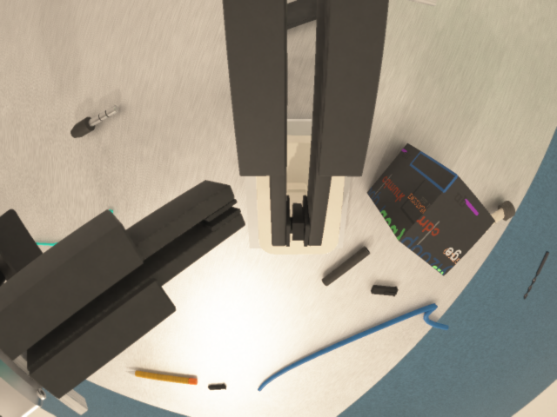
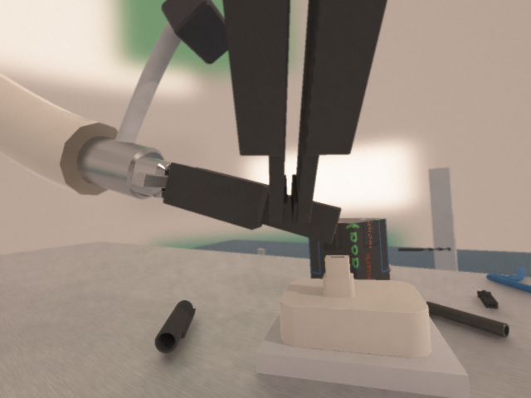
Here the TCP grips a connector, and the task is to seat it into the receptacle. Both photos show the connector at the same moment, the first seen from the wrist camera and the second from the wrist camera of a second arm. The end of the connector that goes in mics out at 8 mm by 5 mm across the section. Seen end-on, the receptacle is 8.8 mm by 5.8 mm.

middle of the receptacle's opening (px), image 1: (296, 211)
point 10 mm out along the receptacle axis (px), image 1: (297, 219)
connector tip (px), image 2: (330, 249)
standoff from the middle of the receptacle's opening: 4.8 mm
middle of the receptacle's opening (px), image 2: (337, 257)
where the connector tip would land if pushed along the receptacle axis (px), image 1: (296, 205)
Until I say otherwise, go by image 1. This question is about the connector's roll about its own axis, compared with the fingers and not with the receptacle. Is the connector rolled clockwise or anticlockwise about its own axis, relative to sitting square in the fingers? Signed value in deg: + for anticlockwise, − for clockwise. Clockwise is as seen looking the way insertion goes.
0.0
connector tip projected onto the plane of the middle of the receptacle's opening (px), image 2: (331, 257)
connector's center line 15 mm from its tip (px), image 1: (297, 220)
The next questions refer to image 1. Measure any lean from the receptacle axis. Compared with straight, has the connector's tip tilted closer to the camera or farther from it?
Farther from the camera.
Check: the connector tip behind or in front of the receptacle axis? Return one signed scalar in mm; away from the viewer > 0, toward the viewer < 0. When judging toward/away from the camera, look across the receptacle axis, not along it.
-3.7
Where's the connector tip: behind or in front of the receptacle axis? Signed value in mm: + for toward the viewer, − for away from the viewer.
3.7
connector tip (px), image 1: (297, 209)
